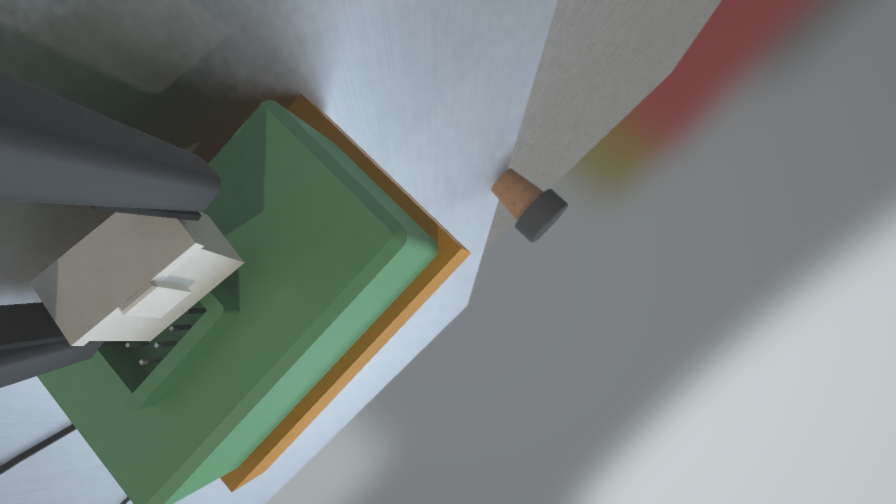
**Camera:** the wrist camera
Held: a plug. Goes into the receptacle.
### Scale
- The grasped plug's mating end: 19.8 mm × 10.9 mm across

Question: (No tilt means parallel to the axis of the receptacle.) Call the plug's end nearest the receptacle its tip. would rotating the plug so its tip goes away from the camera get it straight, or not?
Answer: no
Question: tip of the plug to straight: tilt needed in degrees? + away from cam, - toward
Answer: -6°
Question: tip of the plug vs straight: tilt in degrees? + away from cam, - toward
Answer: +6°
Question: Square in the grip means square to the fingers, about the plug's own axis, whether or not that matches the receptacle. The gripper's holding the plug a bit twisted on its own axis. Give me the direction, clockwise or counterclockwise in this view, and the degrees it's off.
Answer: Clockwise, 5°
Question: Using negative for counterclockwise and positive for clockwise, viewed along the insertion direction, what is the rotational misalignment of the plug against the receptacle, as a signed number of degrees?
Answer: +5°
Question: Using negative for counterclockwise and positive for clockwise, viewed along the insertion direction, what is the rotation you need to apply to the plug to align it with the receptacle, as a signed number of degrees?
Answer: -5°
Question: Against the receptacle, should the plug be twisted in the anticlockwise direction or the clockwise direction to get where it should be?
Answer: anticlockwise
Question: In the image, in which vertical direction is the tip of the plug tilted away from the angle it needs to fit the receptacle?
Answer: Down
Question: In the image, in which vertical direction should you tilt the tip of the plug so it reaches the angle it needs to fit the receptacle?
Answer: Up
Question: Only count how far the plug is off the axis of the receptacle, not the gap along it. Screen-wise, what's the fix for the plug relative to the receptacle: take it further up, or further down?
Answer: Take it further down on the screen.
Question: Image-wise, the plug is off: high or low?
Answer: High
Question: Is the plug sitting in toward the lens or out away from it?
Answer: in
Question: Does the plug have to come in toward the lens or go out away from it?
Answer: out
